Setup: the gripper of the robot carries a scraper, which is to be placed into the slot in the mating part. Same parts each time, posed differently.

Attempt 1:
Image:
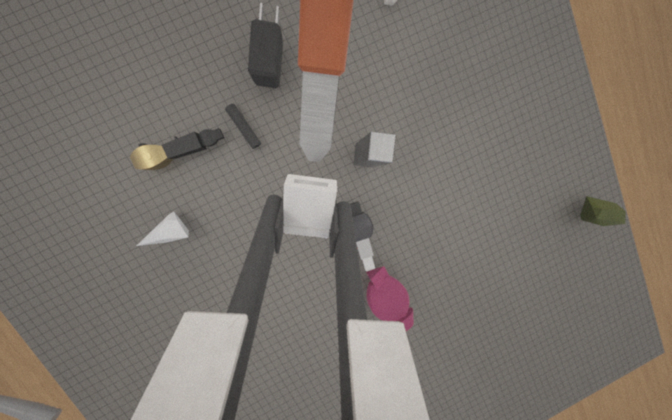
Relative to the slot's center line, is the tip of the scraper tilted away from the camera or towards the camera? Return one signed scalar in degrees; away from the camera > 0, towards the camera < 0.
-5
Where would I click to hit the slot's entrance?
x=311, y=182
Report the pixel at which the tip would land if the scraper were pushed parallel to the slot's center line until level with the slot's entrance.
x=312, y=177
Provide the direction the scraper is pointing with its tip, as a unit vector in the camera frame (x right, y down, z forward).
[-0.11, 0.86, 0.49]

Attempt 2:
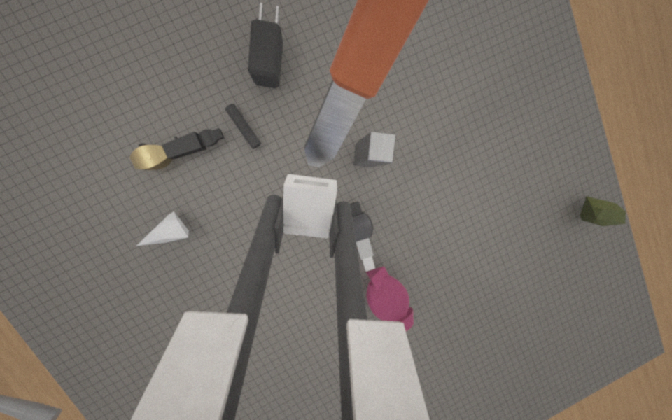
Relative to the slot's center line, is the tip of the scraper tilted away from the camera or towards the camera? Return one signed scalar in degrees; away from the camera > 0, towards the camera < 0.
8
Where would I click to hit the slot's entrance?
x=311, y=182
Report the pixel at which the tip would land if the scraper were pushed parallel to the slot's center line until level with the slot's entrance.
x=311, y=181
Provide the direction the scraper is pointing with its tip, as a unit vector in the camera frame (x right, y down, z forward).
[-0.42, 0.66, 0.62]

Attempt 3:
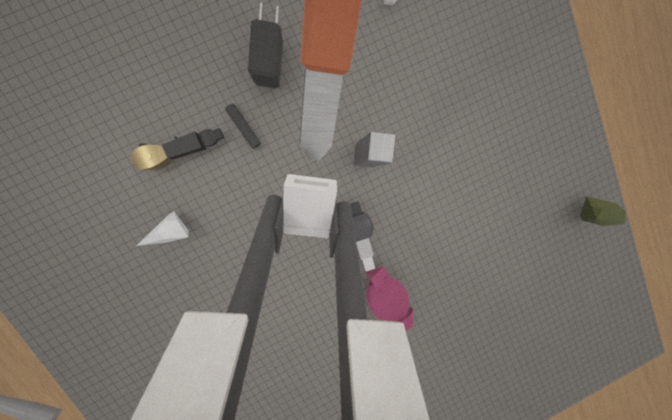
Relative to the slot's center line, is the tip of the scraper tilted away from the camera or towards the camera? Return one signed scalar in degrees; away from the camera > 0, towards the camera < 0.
1
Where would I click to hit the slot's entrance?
x=311, y=182
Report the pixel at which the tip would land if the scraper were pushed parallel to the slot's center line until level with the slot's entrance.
x=312, y=178
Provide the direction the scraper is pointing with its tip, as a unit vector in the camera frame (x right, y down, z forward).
[-0.15, 0.80, 0.58]

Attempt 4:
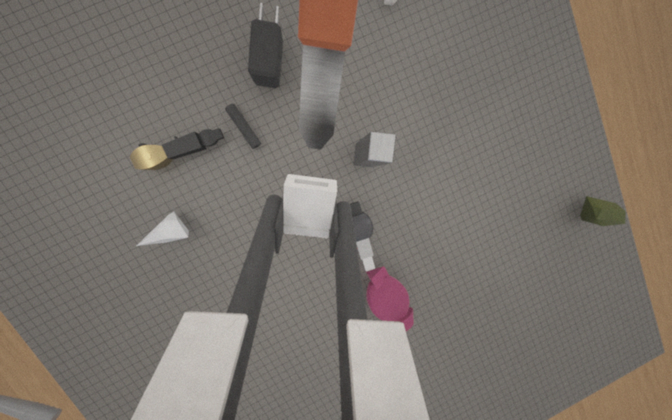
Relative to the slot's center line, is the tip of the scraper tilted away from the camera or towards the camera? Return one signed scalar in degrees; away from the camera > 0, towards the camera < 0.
0
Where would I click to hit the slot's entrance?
x=311, y=182
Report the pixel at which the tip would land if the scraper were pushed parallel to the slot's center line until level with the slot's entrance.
x=311, y=182
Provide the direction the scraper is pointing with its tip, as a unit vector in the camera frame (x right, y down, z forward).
[-0.13, 0.81, 0.57]
